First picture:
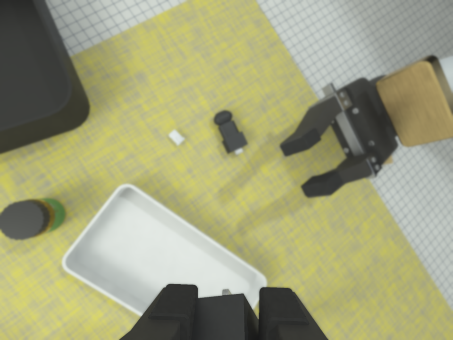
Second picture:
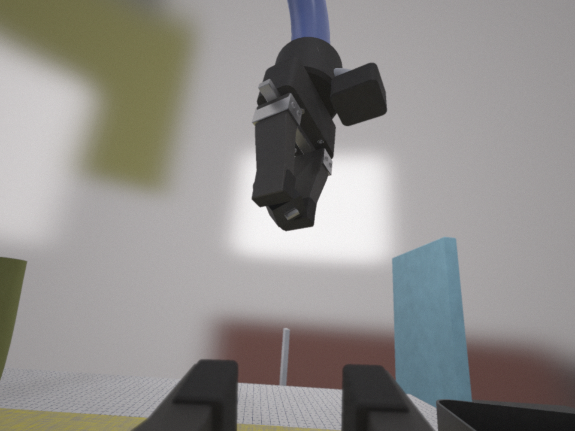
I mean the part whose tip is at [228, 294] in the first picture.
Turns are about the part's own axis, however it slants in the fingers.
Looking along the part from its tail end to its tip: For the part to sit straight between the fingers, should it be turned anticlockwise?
No
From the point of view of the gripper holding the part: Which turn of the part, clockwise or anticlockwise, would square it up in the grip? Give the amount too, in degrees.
17.3° clockwise
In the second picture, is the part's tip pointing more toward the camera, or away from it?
Toward
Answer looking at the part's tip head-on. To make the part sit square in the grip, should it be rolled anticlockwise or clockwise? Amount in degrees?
17.3° anticlockwise
